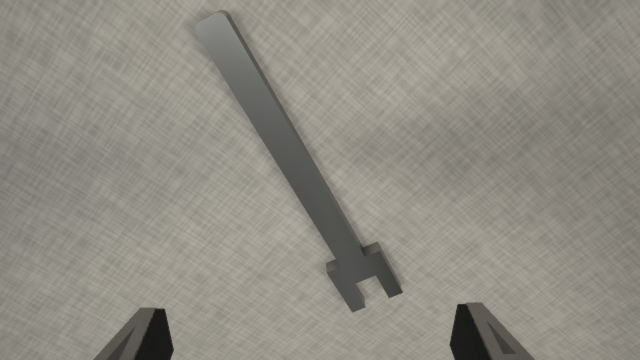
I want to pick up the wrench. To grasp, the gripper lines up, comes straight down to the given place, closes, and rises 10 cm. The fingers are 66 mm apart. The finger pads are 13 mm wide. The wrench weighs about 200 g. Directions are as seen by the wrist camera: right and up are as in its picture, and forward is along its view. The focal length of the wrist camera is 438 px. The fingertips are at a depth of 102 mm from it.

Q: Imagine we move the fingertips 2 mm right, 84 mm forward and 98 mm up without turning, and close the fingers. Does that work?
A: No.
